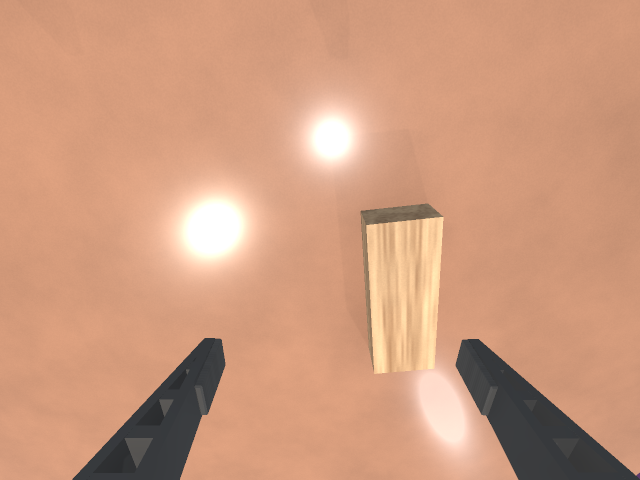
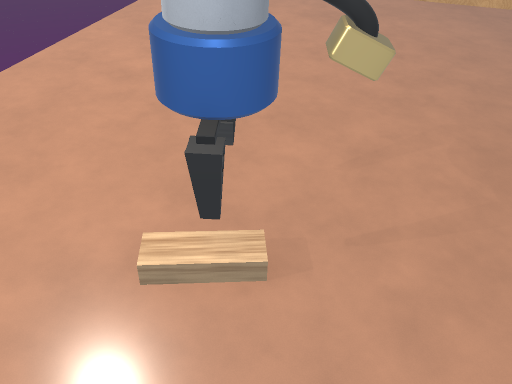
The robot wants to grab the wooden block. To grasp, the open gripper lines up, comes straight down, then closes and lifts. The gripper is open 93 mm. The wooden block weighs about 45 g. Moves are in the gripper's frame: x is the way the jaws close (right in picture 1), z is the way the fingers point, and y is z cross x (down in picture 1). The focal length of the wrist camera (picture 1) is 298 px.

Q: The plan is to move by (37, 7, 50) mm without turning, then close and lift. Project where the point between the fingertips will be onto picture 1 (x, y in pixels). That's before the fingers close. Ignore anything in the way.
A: (400, 294)

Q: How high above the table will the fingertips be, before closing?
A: 13 mm

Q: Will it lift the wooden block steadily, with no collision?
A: Yes

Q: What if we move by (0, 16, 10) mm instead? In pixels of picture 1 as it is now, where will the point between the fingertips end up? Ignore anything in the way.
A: (338, 362)

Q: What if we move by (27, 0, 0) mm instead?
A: (409, 352)
